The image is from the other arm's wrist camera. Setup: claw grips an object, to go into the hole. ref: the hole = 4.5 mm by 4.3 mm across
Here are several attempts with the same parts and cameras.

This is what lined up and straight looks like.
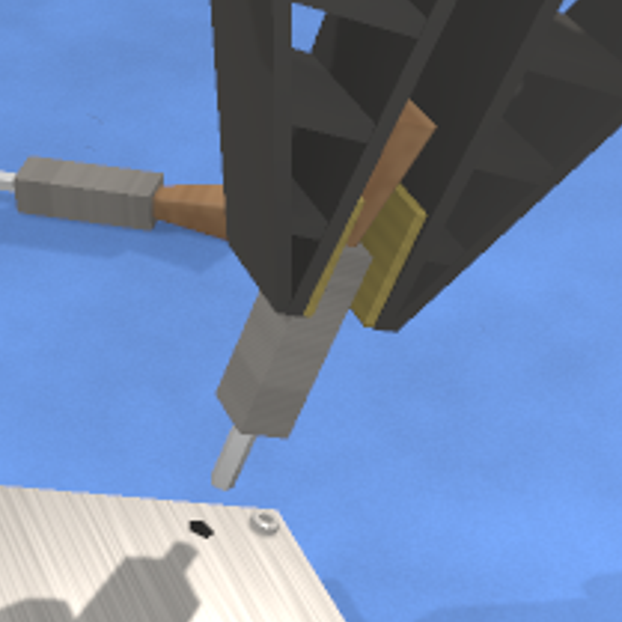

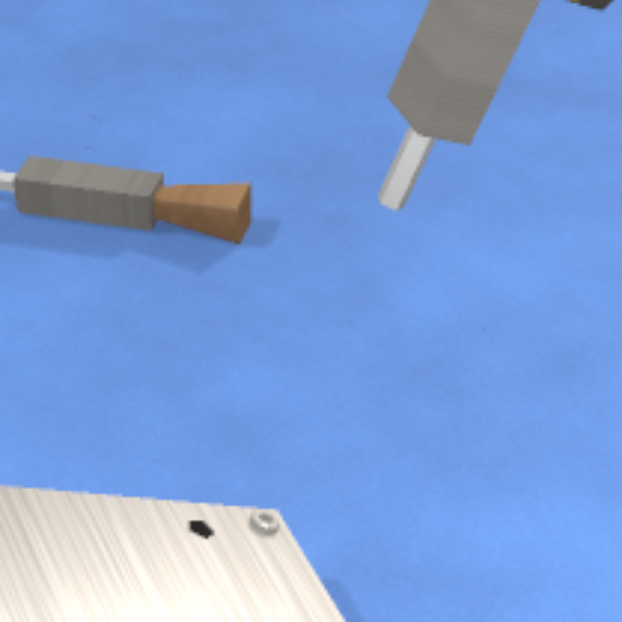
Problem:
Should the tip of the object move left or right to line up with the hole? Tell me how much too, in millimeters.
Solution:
5.1 mm left
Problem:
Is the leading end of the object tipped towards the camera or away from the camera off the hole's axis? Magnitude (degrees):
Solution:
3° away
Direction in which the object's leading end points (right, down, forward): [-0.37, 0.73, 0.57]

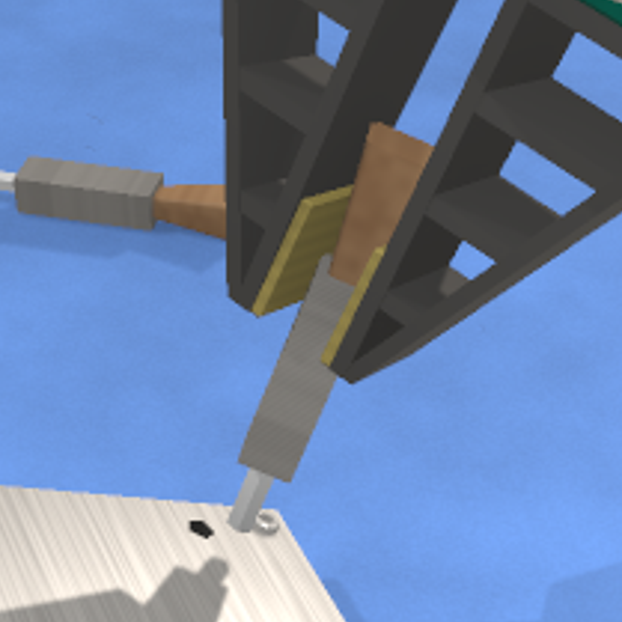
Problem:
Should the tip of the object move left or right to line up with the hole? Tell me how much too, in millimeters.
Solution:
4.9 mm left
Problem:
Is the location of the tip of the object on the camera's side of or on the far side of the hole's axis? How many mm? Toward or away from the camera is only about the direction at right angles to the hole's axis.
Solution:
2.9 mm to the camera's side
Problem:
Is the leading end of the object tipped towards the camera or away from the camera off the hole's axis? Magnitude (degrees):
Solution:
1° towards
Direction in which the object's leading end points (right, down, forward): [-0.36, 0.78, 0.51]

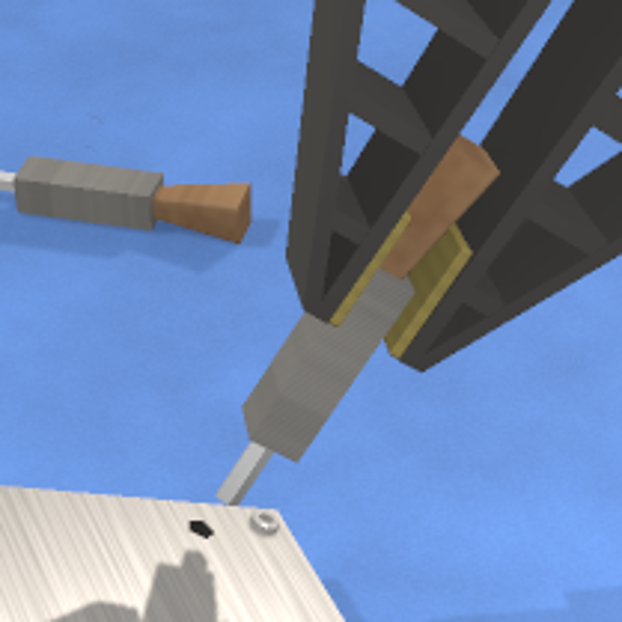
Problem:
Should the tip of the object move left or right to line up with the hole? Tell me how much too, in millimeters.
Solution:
1.6 mm left
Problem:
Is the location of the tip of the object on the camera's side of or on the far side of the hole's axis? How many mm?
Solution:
1.8 mm to the camera's side
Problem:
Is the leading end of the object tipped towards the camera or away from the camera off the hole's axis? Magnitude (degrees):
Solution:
6° towards
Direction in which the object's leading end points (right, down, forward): [-0.53, 0.74, 0.42]

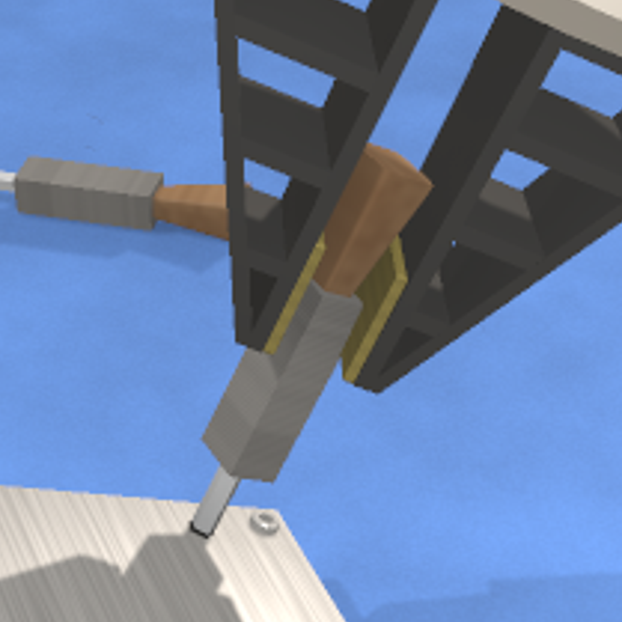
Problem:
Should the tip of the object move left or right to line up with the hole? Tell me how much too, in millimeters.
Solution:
0.2 mm left
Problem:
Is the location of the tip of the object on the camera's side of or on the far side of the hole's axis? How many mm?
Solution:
0.2 mm to the far side
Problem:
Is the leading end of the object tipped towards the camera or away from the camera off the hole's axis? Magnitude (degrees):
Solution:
6° towards
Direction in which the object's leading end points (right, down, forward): [-0.44, 0.78, 0.44]

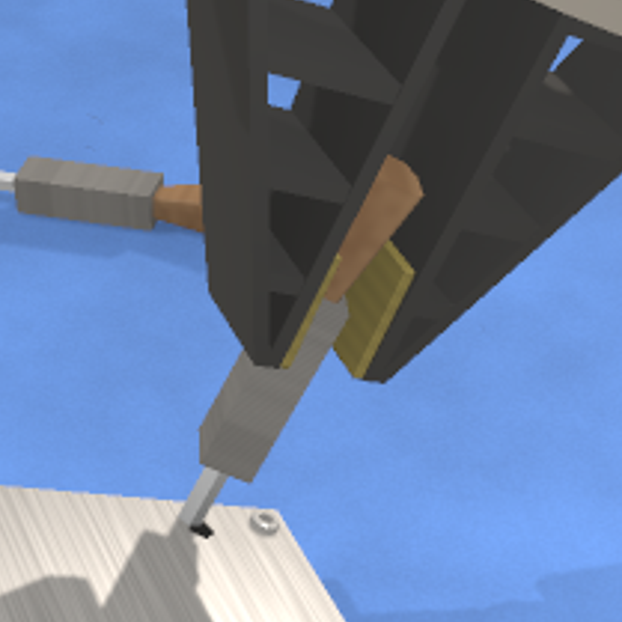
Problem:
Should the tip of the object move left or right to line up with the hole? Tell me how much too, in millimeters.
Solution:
2.2 mm right
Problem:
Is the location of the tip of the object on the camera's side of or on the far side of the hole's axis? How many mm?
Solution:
0.0 mm
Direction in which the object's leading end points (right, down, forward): [-0.46, 0.73, 0.51]

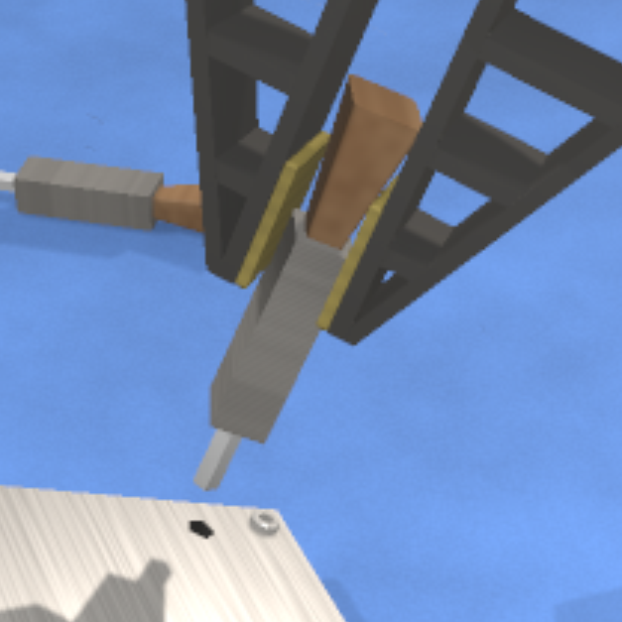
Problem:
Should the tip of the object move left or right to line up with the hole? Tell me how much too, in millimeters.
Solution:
2.2 mm right
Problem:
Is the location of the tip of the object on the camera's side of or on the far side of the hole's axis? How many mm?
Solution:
5.4 mm to the camera's side
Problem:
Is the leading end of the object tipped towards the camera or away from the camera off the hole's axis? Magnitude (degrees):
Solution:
2° away
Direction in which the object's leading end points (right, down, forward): [-0.40, 0.73, 0.55]

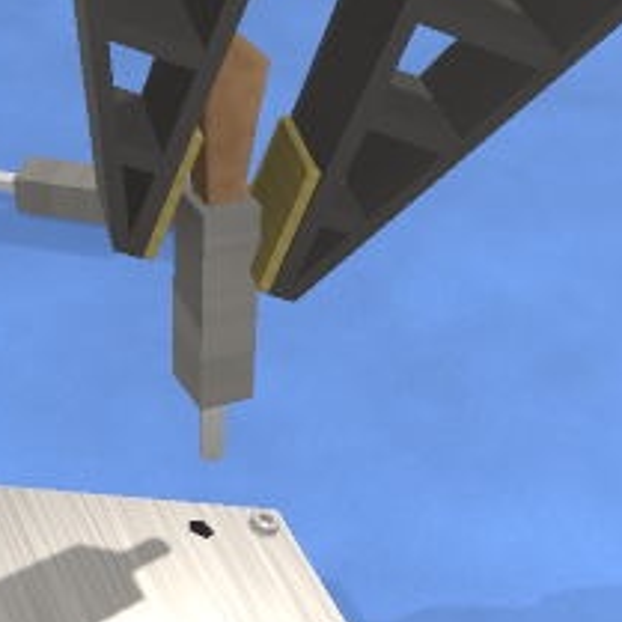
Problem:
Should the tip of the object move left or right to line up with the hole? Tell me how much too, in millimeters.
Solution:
3.0 mm right
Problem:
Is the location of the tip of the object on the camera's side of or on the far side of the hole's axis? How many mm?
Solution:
0.8 mm to the far side
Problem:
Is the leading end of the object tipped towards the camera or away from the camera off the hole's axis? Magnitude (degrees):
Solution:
10° away
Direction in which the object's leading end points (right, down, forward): [-0.05, 0.75, 0.66]
